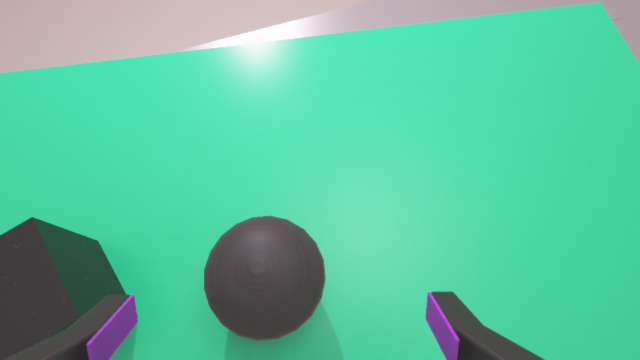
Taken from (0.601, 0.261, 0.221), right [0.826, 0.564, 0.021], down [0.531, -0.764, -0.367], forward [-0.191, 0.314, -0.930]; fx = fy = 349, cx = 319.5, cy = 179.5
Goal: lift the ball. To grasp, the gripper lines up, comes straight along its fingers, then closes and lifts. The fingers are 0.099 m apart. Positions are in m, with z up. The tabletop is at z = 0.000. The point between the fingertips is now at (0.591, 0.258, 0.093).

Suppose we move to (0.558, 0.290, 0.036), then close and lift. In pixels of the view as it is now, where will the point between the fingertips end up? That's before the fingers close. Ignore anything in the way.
(277, 222)

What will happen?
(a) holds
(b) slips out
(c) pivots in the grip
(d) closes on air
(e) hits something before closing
b

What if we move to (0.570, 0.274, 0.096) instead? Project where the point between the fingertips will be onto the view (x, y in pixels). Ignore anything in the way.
(261, 232)

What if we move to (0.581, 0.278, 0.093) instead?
(292, 243)

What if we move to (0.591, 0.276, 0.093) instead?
(312, 263)

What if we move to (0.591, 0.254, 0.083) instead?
(278, 316)

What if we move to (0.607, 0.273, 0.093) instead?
(345, 296)

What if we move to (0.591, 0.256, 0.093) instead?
(278, 313)
